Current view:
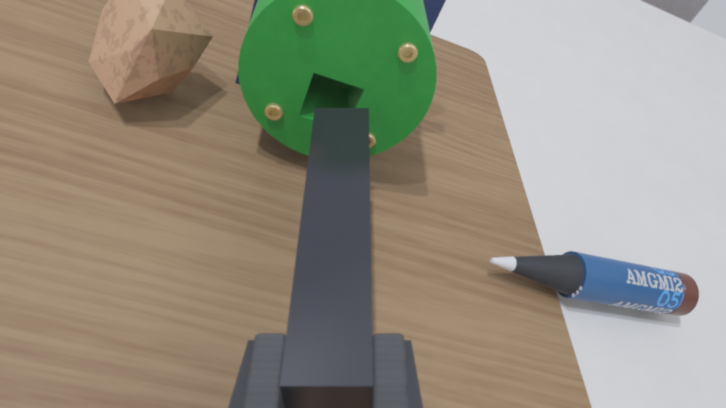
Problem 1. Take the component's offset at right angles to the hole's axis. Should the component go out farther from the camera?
No
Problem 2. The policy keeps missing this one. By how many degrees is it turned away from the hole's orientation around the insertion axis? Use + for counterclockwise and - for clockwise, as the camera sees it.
20°
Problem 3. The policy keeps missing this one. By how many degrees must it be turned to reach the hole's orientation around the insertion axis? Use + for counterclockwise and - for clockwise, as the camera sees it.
-20°
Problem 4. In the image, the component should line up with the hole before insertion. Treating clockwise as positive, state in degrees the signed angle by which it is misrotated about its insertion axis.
-20°
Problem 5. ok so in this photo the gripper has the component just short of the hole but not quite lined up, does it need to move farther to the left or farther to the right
farther to the left
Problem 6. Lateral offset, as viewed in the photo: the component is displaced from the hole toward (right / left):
Right
